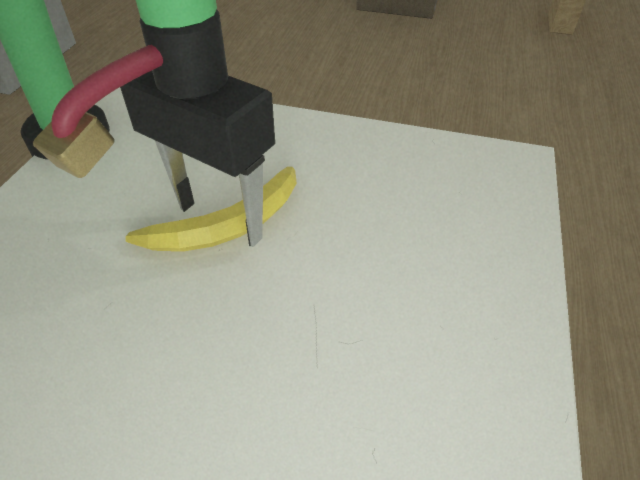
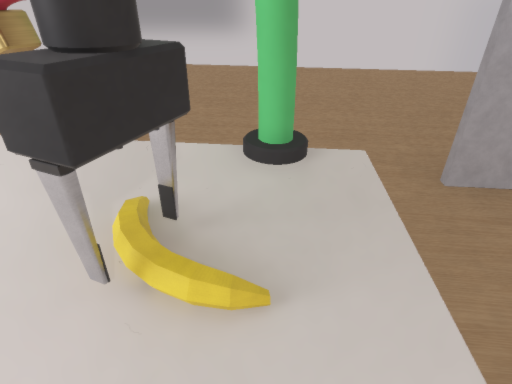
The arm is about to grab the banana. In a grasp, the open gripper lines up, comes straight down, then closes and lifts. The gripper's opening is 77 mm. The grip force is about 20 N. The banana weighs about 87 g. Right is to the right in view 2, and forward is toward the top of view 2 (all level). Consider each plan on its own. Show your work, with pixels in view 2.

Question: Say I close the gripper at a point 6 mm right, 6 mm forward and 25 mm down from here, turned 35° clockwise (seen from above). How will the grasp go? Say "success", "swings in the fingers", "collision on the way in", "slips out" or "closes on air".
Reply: Open fingertips: (106, 281) and (196, 247)
Their height above the table: -9 mm
Way in: a finger hits the table at (200, 243).
Answer: collision on the way in

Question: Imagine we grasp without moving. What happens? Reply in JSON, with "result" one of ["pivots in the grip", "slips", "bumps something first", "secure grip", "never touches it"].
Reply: Open fingertips: (103, 278) and (169, 218)
Their height above the table: 15 mm
Way in: clear.
The fingers overlap it by 11 mm from their tips.
They meet a corner or a slope.
That's too steep for friction to hold.
Answer: {"result": "slips"}

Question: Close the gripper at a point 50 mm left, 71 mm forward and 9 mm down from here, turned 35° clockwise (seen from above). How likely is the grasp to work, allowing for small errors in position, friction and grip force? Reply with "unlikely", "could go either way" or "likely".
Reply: Open fingertips: (70, 215) and (151, 193)
Their height above the table: 7 mm
Way in: clear.
The fingers overlap it by 4 mm from their tips.
They only catch its edge, so the first finger pushes it aside.
Answer: unlikely
